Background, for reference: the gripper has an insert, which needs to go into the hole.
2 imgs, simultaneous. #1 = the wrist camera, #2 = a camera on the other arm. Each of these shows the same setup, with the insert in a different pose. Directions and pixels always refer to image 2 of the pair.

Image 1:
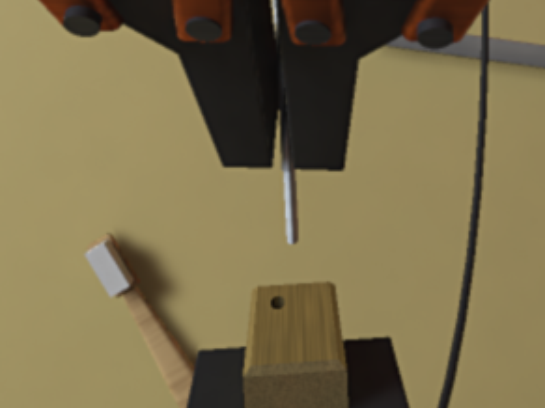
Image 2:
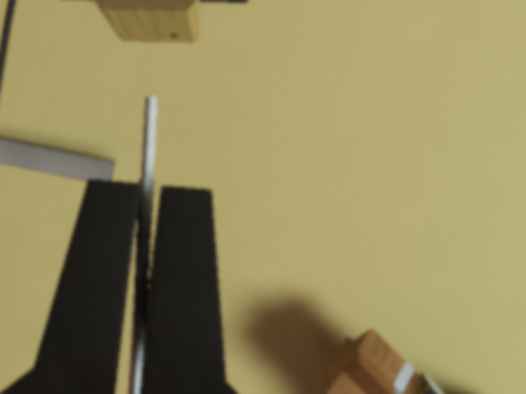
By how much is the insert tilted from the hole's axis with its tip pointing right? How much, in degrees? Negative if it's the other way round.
0
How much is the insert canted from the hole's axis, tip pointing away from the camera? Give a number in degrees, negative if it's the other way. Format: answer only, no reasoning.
1
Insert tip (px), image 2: x=150, y=98
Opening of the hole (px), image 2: x=171, y=35

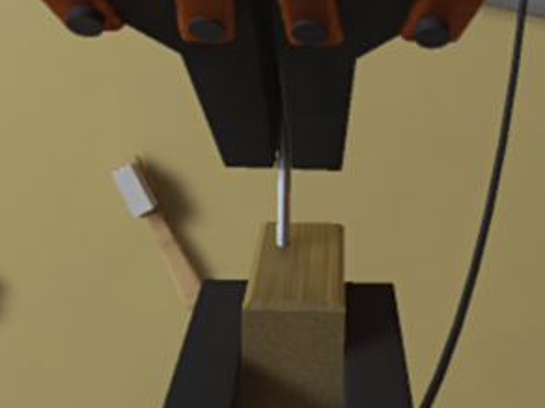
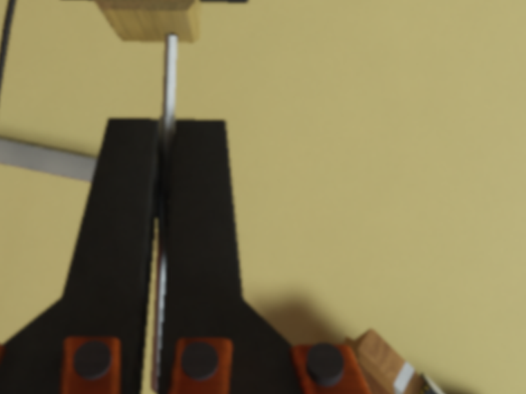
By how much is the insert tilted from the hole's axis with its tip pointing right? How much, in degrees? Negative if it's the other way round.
-1
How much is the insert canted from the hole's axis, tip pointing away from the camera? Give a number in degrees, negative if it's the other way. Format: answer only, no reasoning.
-9
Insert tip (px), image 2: x=170, y=36
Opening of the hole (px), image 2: x=171, y=35

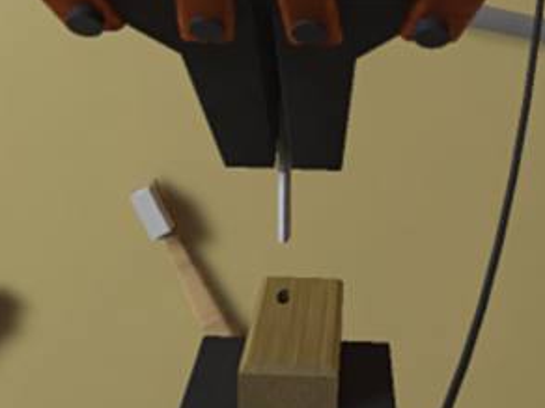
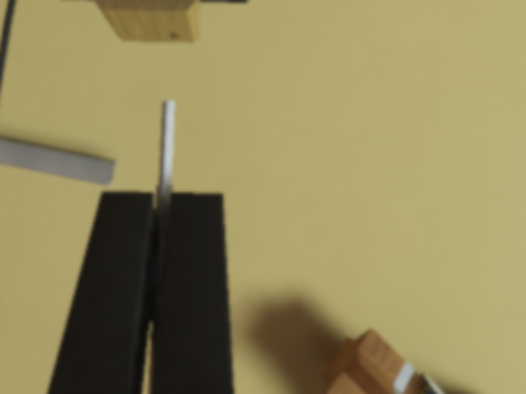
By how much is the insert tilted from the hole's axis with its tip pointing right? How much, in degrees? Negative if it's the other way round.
0
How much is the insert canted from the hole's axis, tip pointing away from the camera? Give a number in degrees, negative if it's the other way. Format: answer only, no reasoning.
0
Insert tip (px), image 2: x=168, y=102
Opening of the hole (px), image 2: x=171, y=35
